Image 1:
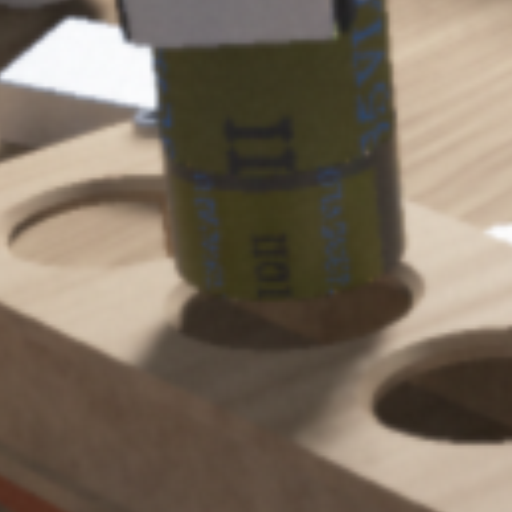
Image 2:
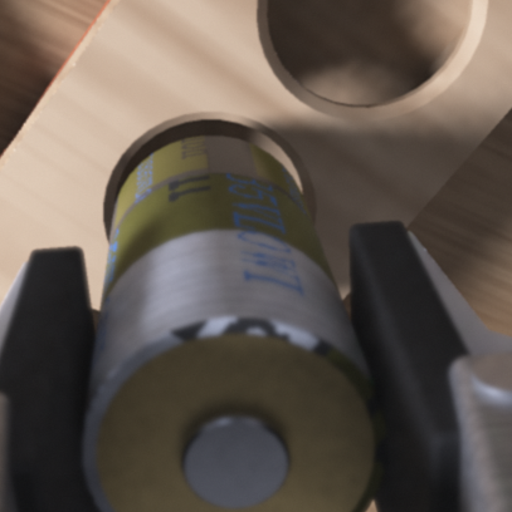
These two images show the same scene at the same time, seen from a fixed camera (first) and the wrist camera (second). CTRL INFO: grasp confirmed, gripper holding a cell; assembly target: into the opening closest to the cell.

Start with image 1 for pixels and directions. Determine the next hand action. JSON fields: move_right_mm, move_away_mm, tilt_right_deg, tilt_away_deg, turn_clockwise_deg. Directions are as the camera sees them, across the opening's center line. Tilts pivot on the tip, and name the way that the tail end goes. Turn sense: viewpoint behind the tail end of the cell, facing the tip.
{"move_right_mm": 0.0, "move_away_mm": -0.1, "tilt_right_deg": 0, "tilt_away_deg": 0, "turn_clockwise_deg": 0}

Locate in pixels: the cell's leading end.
x=290, y=256

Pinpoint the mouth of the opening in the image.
x=294, y=296

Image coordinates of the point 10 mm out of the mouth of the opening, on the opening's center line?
x=286, y=213

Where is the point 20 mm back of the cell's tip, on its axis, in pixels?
x=274, y=86

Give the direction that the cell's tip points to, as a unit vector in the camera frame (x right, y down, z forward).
[0.06, 0.88, 0.46]

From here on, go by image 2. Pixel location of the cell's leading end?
x=209, y=227

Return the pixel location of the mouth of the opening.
x=209, y=214

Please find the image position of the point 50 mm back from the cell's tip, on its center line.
x=235, y=456

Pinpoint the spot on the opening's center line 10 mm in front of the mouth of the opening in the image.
x=212, y=243

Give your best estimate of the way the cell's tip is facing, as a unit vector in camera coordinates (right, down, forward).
[0.00, -0.35, 0.94]

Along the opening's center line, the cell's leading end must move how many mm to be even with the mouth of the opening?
5 mm

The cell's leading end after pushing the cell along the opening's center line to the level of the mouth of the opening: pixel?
x=208, y=214

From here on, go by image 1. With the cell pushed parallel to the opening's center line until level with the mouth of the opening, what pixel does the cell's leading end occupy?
x=294, y=296
